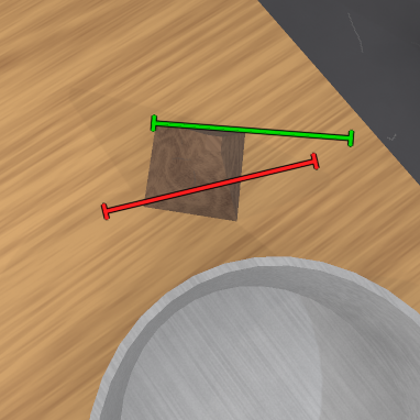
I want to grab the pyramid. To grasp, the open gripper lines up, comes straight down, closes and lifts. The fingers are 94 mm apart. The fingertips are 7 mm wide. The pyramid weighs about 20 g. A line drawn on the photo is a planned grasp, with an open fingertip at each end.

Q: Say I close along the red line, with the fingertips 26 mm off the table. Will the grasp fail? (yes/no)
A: yes
